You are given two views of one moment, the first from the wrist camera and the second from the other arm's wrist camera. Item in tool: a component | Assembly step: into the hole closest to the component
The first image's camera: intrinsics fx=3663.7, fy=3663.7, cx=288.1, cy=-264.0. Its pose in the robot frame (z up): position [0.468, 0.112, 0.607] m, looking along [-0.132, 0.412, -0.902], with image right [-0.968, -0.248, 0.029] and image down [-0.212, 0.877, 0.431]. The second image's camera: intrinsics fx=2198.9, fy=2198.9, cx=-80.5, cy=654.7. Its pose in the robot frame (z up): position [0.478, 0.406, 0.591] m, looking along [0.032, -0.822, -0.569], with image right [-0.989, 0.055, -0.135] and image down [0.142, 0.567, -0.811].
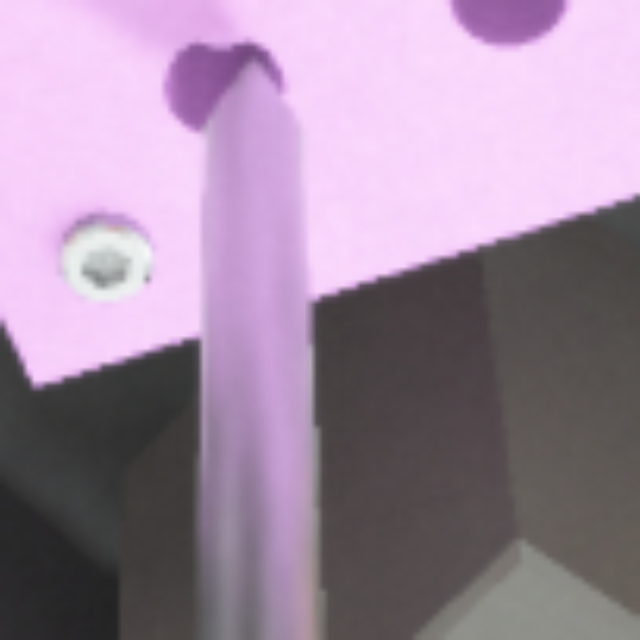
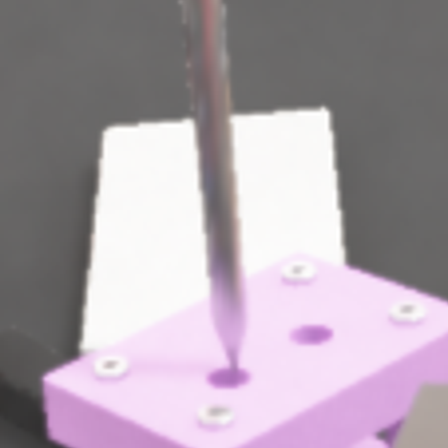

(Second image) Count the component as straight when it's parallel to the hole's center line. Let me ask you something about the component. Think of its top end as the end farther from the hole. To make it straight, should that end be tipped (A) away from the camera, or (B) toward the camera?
B
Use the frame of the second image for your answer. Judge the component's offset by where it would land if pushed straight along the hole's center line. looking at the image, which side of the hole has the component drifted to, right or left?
right
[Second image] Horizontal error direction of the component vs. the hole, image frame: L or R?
R
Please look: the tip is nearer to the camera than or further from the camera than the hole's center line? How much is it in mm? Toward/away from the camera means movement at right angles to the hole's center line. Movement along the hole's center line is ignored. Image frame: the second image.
1.5 mm further
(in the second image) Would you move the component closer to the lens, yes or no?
Yes
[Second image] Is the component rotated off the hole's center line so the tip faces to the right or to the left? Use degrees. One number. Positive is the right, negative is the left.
1
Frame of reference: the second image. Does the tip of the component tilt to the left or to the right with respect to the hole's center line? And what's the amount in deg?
1 degree right
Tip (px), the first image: (252, 66)
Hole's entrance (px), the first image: (224, 87)
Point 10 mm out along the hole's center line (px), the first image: (227, 216)
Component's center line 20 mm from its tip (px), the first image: (256, 324)
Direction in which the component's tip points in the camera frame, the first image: [-0.02, -0.40, 0.92]
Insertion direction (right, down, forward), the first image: [-0.03, -0.43, 0.90]
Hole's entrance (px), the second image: (228, 377)
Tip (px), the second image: (234, 369)
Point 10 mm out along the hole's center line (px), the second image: (223, 296)
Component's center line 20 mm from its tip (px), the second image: (219, 201)
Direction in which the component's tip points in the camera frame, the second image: [0.16, 0.82, 0.54]
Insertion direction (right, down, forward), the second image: [0.14, 0.81, 0.57]
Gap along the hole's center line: 0.2 mm
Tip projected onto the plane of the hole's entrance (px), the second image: (234, 371)
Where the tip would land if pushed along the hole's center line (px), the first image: (252, 64)
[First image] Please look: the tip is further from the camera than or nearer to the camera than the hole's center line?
Nearer
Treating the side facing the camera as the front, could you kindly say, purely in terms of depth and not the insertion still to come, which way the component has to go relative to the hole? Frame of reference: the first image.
Toward the back
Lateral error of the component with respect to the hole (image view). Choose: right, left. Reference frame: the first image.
Right
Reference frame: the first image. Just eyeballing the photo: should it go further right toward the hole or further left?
It should go further left.
